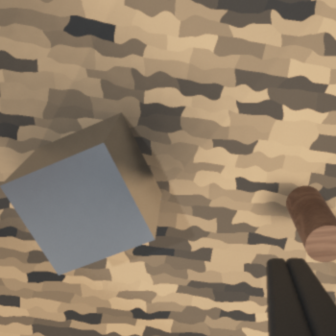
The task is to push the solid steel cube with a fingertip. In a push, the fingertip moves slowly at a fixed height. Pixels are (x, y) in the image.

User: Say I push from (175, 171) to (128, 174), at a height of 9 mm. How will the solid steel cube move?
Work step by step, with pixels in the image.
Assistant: In the image, it goes mostly left.
The center of mass is at (91, 190). Projected to the push's height, it's at (98, 176).
The push's line passes through the center of mass.
Pushing left, through the center of mass, slides it with almost no turn.
Answer: It slides along with almost no turn.
